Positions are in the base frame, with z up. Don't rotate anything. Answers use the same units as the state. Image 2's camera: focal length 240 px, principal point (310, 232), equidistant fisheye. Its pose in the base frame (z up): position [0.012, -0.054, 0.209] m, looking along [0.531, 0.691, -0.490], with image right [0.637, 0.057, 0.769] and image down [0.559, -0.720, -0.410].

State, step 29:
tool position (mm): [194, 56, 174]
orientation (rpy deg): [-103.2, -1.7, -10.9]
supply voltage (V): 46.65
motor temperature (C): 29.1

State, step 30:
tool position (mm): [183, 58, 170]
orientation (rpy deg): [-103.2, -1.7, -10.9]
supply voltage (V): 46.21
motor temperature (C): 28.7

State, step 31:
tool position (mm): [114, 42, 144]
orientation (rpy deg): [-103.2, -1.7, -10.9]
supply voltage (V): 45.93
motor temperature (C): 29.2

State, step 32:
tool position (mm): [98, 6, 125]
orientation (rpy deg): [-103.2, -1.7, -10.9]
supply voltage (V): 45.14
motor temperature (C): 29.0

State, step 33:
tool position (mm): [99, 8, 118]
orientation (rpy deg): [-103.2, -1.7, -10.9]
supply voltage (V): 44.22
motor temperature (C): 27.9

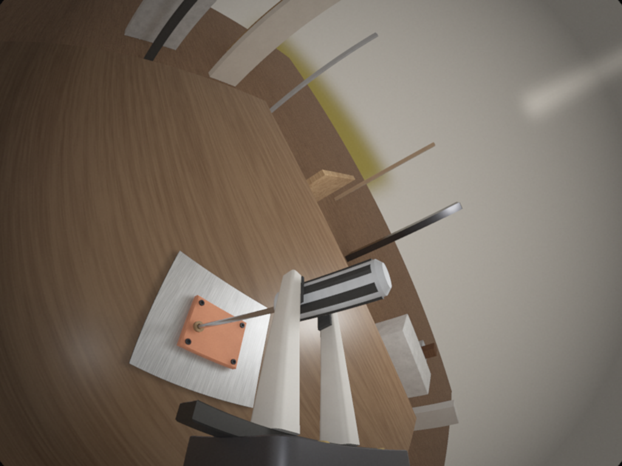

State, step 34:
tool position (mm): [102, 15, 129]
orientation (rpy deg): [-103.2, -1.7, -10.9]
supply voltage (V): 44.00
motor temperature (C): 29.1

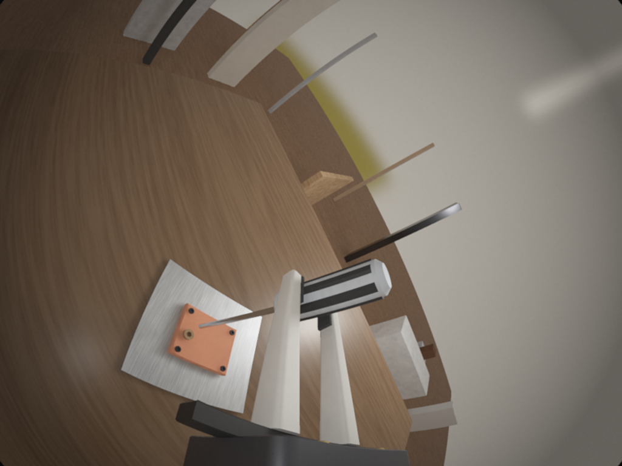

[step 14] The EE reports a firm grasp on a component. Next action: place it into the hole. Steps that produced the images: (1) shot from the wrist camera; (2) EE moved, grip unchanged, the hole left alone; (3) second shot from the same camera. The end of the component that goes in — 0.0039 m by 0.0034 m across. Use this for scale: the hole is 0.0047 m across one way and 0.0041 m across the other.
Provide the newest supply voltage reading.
44.00 V

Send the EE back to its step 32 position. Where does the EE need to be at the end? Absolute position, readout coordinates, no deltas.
[98, 6, 125]

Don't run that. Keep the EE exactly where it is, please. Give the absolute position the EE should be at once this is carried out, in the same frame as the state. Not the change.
[102, 15, 129]
